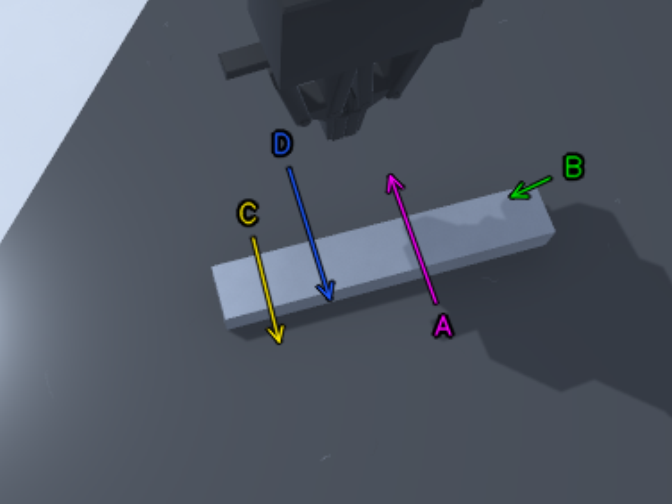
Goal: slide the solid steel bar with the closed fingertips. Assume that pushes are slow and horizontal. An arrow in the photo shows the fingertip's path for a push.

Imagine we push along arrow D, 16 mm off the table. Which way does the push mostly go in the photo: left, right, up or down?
down

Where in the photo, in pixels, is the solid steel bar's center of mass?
(383, 255)

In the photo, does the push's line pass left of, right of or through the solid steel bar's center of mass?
Left of it

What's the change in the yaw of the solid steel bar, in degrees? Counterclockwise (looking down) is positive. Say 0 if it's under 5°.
24
